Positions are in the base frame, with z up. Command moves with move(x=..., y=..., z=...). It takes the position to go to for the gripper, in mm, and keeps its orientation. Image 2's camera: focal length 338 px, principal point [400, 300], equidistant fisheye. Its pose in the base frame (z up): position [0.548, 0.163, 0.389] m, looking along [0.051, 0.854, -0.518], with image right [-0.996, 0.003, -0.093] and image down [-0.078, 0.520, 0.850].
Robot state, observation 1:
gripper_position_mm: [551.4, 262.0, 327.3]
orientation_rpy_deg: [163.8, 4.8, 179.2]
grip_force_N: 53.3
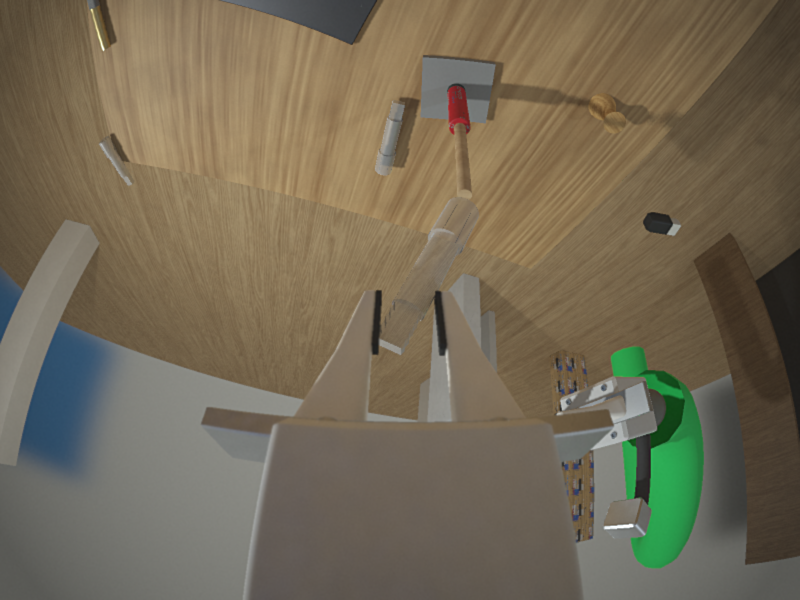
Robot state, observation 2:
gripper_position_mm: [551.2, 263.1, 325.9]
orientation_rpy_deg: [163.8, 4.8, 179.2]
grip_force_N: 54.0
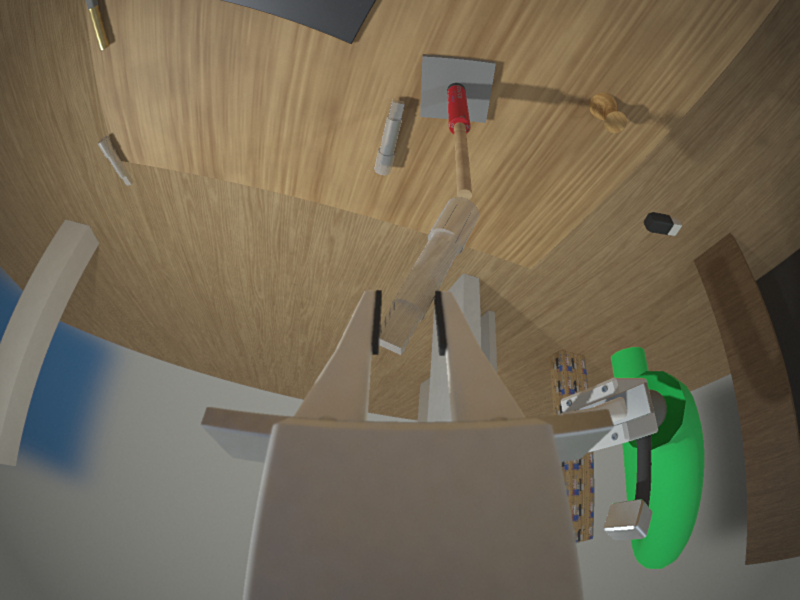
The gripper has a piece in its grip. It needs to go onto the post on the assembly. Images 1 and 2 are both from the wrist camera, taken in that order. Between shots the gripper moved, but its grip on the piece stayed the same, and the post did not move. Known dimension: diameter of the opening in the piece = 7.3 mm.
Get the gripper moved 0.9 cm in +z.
move(x=551.2, y=263.1, z=334.9)
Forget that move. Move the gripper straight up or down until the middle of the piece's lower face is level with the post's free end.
move(x=551.2, y=263.1, z=313.5)
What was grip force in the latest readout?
54.0 N
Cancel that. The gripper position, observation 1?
[551.4, 262.0, 327.3]
